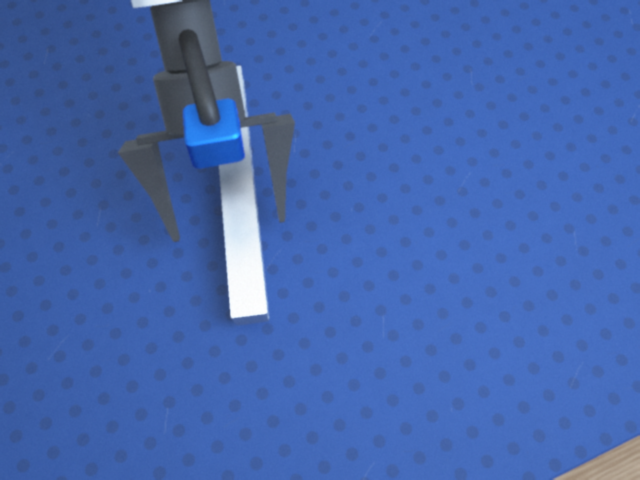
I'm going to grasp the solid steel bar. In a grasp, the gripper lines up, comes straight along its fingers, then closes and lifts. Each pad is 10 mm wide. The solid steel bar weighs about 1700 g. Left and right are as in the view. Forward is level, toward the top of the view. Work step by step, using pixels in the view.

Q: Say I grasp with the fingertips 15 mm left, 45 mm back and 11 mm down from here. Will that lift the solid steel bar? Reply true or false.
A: Open fingertips: (159, 293) and (260, 274)
Their height above the table: 15 mm
Way in: a finger hits the solid steel bar at (259, 245).
Answer: false
